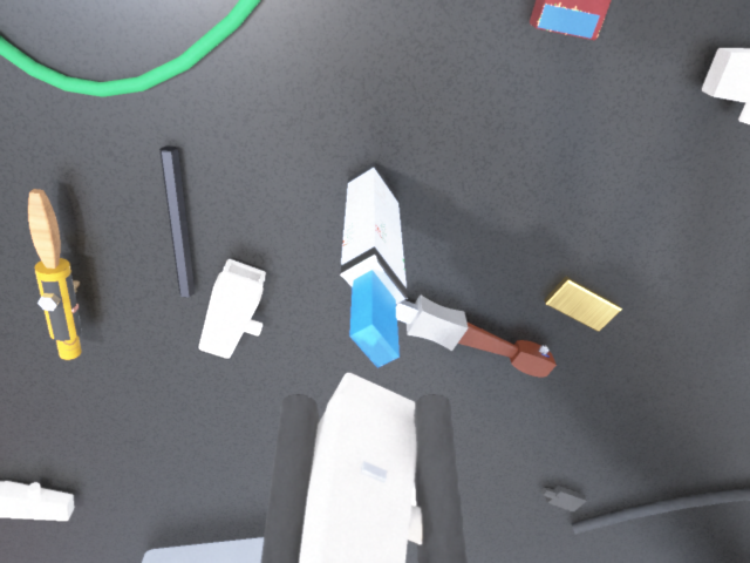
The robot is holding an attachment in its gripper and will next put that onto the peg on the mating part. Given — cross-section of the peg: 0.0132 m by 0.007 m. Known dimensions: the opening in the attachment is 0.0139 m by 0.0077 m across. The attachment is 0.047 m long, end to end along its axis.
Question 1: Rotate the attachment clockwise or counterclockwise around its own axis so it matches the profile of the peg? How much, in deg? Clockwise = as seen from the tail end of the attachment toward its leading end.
clockwise, 30°
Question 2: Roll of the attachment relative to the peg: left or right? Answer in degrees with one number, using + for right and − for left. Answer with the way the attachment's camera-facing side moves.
-30
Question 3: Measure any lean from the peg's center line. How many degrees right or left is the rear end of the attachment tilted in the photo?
4° left.
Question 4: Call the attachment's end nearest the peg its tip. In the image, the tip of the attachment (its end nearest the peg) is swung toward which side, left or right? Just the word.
right
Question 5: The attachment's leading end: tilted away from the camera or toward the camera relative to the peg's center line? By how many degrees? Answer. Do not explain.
away, 7°
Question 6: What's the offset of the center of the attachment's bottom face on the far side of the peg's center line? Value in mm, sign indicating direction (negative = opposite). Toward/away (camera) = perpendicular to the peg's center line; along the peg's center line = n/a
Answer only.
1
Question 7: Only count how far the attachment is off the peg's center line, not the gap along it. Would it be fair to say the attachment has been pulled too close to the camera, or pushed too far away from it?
pushed
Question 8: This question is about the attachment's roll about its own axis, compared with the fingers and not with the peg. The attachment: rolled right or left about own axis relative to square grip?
right
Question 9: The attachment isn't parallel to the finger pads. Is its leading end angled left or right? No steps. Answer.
right
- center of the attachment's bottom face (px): x=370, y=404
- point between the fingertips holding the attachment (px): x=366, y=418
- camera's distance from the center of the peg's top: 14.4 cm
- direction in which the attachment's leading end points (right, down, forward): [0.07, -0.45, 0.89]
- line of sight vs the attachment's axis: 39°
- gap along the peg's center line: 18 mm
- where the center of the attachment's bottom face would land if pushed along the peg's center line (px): x=370, y=352
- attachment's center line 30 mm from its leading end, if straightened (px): x=370, y=521
